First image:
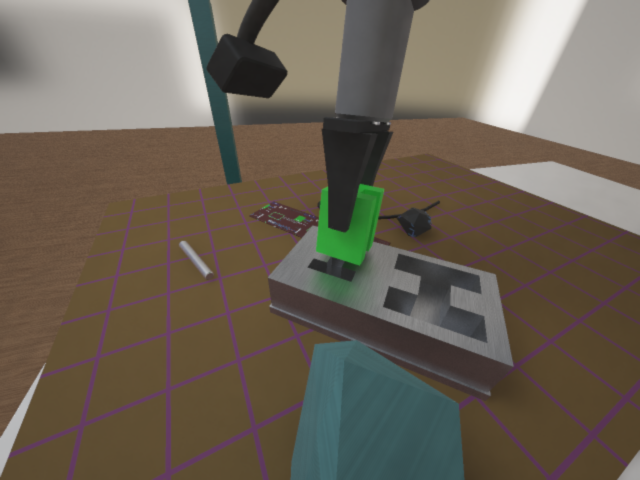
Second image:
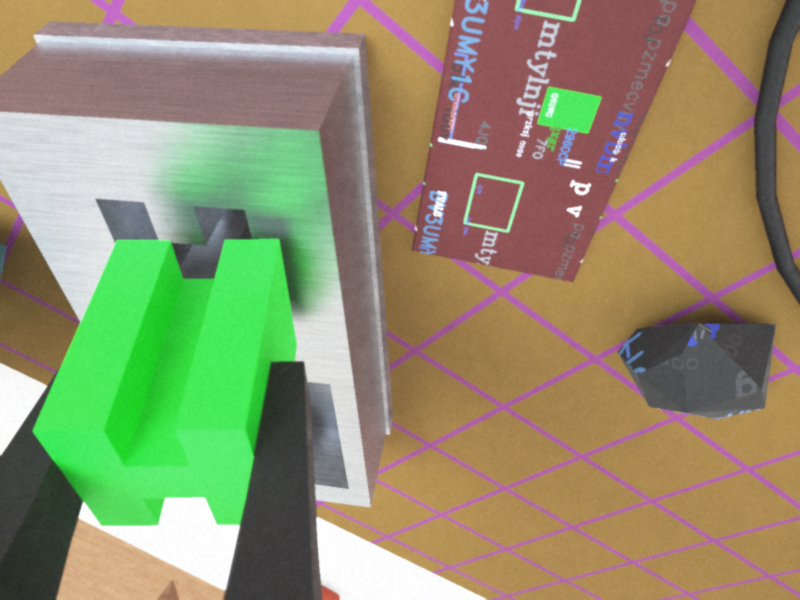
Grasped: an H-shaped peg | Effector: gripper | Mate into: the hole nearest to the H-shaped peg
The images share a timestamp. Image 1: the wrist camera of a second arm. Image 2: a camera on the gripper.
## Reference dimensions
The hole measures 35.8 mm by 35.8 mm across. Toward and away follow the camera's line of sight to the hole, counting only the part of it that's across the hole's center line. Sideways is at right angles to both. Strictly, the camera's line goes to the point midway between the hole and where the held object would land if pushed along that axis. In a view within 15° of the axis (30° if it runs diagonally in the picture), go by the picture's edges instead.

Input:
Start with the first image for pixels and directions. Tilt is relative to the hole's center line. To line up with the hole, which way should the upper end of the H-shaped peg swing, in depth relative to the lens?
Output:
Toward the lens

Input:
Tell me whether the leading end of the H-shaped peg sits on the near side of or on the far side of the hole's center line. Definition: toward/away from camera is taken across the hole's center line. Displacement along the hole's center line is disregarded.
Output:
Far side

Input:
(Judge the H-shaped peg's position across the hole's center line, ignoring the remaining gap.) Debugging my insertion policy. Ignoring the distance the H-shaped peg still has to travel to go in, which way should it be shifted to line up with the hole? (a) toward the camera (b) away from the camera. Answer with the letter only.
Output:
a

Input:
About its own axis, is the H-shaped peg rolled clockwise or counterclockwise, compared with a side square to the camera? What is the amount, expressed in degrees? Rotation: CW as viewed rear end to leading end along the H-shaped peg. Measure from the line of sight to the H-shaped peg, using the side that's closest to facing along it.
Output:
Clockwise, 16°
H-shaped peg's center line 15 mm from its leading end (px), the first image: (347, 231)
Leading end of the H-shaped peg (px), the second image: (214, 296)
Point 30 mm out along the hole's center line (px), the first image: (339, 229)
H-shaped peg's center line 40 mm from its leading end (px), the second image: (176, 442)

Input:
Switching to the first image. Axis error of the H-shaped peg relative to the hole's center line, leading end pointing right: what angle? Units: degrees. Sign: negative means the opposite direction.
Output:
-3
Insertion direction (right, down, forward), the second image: [0.16, -0.71, 0.68]

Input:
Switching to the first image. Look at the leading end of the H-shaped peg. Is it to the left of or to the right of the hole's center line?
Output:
Right

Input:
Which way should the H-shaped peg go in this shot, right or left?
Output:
It should go left.
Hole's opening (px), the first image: (336, 260)
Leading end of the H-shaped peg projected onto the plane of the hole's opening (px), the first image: (344, 255)
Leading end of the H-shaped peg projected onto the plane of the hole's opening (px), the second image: (224, 275)

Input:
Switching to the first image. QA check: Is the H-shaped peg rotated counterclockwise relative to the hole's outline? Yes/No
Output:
No

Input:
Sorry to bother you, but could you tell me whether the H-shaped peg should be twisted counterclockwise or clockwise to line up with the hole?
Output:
Counterclockwise
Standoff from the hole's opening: 0.73 cm
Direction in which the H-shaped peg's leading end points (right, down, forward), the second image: [-0.01, -0.72, 0.70]
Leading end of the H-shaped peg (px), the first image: (345, 248)
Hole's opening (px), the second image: (189, 262)

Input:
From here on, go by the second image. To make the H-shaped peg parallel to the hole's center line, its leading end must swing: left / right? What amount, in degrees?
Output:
Right, 8°

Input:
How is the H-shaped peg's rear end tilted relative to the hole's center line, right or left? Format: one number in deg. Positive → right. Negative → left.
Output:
8
